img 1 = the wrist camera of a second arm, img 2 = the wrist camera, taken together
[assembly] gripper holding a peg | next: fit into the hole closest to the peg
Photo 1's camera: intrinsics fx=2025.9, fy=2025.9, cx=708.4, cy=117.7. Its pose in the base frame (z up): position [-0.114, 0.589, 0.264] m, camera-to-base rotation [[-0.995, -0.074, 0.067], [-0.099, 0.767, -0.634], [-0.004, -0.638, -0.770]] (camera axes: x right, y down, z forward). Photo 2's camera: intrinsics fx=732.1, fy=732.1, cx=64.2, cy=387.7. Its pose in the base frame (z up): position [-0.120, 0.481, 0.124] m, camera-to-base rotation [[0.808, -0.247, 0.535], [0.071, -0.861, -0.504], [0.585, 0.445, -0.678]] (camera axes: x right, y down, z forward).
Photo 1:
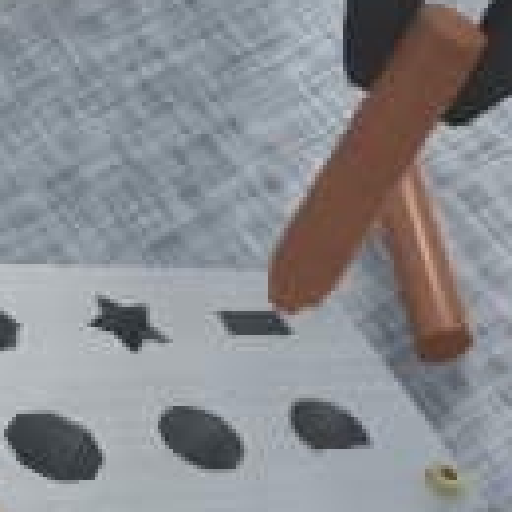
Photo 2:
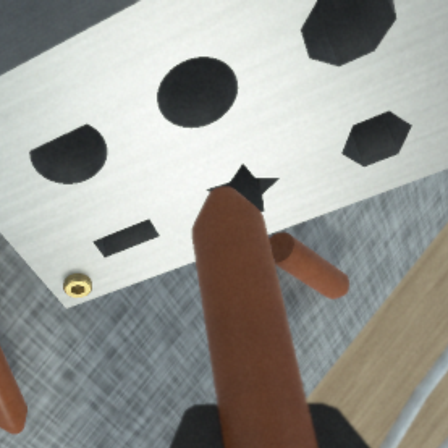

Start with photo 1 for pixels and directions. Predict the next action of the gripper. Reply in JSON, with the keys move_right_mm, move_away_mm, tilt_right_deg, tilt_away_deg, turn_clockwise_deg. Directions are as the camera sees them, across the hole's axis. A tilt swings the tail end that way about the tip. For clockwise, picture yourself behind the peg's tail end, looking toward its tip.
{"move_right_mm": 0.1, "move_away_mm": 0.9, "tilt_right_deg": 0, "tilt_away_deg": 0, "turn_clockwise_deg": 0}
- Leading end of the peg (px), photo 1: (282, 303)
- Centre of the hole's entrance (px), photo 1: (201, 437)
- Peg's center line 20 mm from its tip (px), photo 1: (361, 175)
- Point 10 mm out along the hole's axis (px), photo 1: (237, 378)
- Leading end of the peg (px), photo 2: (222, 199)
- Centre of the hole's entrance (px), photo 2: (197, 94)
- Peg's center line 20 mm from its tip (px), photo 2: (245, 324)
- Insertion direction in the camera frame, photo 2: [-0.01, -0.83, 0.55]
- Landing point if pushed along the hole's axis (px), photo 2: (201, 88)
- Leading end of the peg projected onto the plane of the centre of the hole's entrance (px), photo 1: (198, 441)
